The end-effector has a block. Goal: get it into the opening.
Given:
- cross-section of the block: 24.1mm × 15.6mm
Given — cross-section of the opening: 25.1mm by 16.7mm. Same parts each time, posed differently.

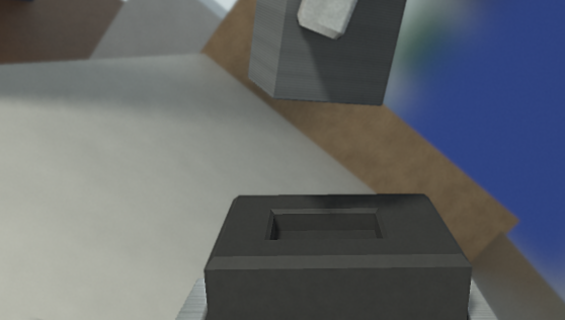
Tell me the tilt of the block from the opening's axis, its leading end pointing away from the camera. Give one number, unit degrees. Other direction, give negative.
4.1
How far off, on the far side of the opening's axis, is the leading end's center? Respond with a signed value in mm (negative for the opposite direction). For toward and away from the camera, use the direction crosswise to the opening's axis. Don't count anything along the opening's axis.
-2.5
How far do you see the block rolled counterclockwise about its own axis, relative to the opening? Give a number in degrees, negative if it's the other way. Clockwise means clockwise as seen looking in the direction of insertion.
24.3
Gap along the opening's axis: 30.3 mm

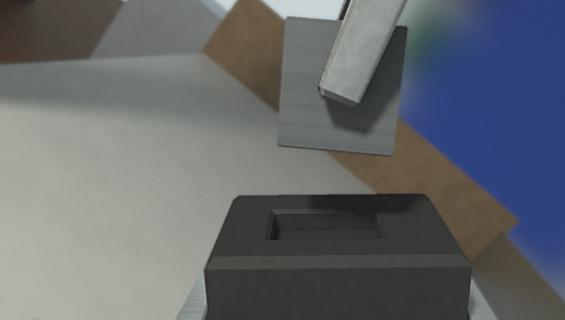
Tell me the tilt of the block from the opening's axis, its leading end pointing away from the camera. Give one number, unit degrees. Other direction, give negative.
-8.4
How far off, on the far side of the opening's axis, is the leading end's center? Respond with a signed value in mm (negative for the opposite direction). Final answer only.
0.6
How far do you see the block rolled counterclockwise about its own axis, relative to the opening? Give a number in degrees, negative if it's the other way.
-3.9
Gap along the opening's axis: 17.7 mm

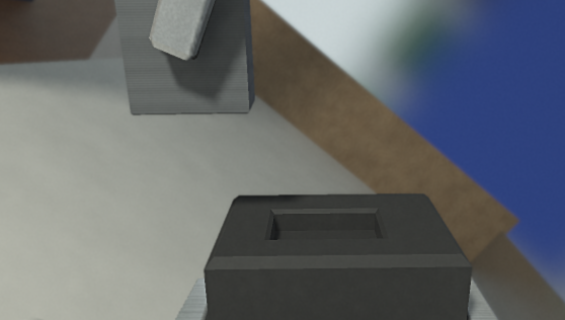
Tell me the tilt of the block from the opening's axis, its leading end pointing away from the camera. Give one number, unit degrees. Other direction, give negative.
0.0
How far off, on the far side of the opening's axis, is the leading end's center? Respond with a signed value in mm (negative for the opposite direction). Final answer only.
5.1
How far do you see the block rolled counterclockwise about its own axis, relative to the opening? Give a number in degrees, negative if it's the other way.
1.6
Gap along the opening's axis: 26.5 mm

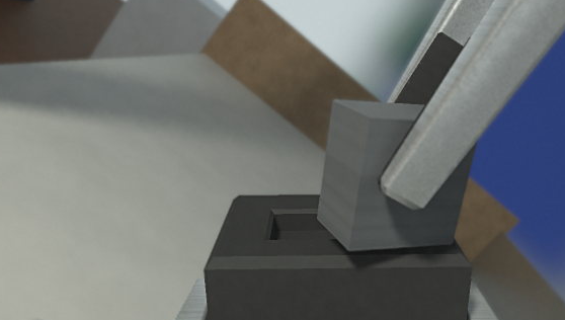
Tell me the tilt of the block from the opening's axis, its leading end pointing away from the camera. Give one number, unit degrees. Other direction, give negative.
-0.9
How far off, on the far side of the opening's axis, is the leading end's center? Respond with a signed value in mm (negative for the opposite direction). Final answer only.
-11.1
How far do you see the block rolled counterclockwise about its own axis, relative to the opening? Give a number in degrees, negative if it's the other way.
22.0
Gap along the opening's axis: 2.7 mm
